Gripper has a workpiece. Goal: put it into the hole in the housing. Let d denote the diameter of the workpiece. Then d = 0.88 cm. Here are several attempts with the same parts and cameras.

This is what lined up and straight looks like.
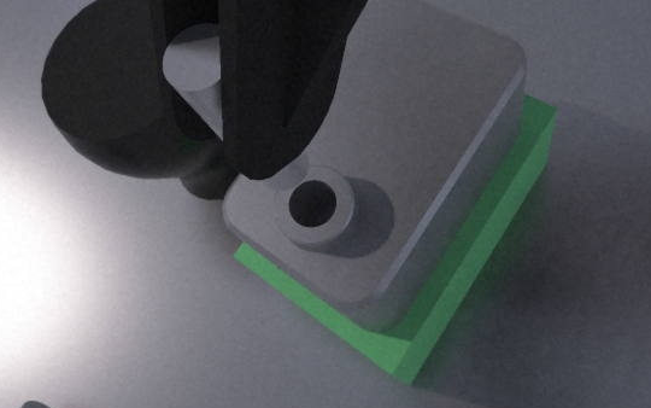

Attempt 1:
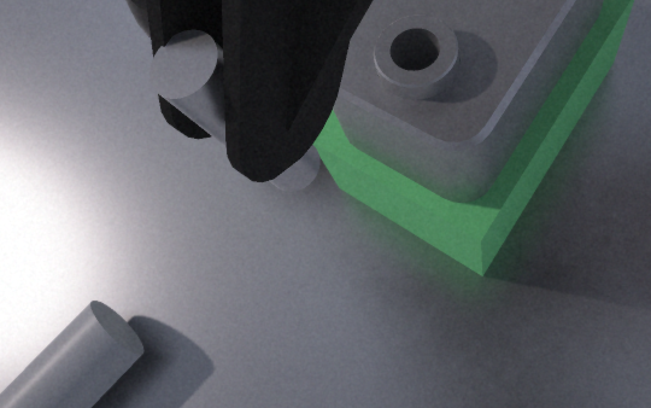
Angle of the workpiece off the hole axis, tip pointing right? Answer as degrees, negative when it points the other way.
6.1
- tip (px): [293, 164]
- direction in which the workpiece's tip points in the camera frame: [0.38, 0.40, 0.83]
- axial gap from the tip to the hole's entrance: 13 mm

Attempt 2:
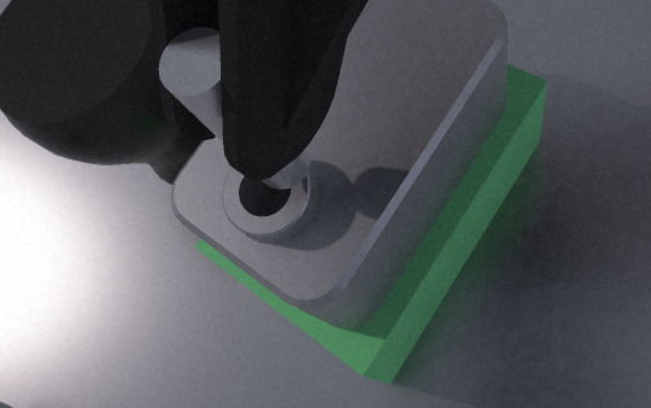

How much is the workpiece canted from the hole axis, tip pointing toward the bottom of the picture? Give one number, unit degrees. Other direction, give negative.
0.1

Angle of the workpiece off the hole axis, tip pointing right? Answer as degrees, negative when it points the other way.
0.0
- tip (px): [283, 162]
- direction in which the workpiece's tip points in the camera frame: [0.30, 0.40, 0.87]
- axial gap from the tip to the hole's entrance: 5 mm

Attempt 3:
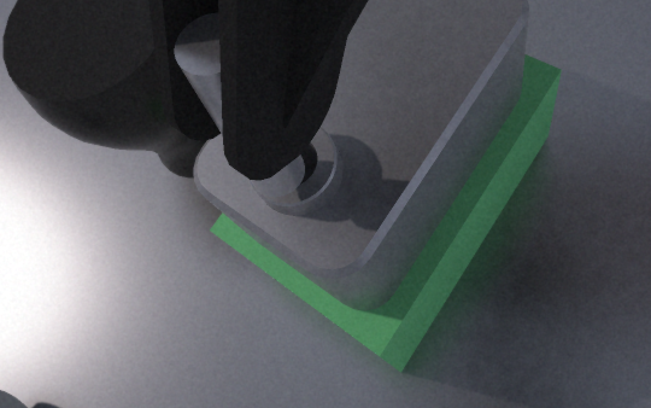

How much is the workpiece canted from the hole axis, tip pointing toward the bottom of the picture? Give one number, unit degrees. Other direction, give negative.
4.1

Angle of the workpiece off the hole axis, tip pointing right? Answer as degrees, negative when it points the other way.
-3.3
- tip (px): [277, 171]
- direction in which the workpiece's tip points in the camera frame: [0.22, 0.50, 0.84]
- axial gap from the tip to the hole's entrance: 5 mm

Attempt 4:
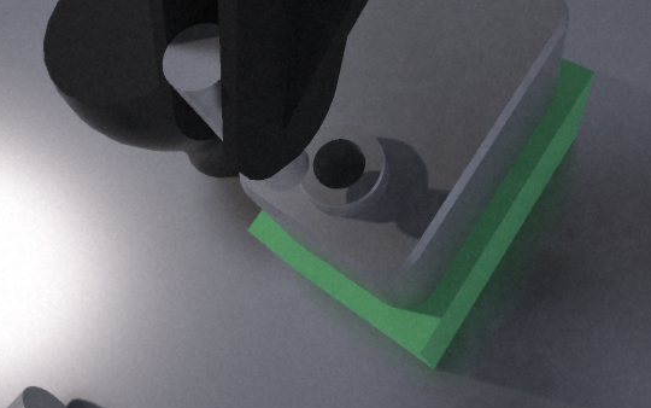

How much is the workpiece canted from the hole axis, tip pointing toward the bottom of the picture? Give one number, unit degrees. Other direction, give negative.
0.0

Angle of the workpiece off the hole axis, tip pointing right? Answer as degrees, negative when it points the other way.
0.0
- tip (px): [282, 164]
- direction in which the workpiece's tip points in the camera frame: [0.28, 0.43, 0.86]
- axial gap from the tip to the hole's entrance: 10 mm

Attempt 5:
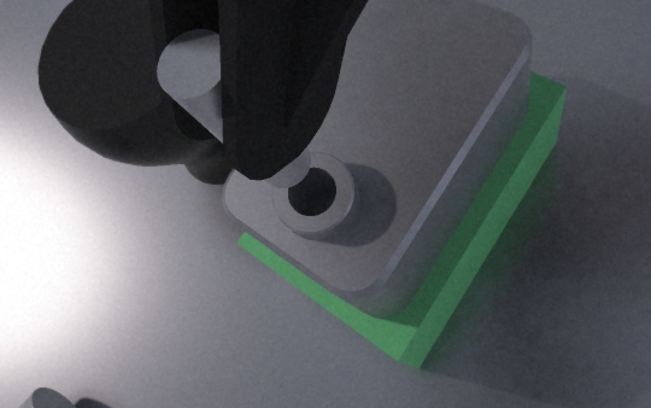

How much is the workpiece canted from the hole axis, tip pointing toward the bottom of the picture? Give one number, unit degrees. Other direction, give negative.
0.1

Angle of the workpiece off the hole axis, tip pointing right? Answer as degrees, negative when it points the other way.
0.1
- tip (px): [284, 161]
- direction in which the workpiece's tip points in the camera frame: [0.31, 0.39, 0.87]
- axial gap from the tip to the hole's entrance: 17 mm

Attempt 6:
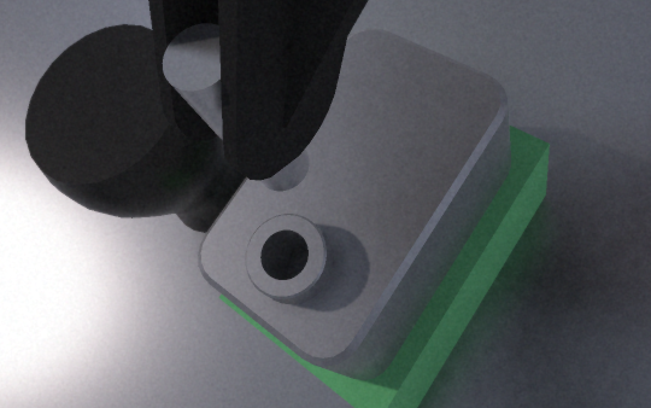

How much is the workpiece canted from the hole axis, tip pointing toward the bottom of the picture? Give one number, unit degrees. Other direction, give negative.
-0.5

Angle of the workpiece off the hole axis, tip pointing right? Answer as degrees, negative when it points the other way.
-2.6
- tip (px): [282, 164]
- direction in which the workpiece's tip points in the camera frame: [0.28, 0.43, 0.86]
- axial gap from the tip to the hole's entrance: 19 mm

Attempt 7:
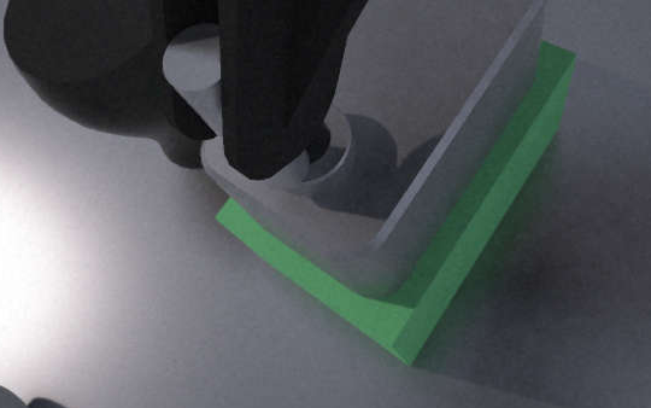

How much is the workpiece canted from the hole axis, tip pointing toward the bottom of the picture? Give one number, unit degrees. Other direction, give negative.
-0.9

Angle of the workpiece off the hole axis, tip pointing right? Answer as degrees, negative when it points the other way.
0.7
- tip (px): [282, 164]
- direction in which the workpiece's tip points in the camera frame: [0.28, 0.43, 0.86]
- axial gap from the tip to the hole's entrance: 0 mm
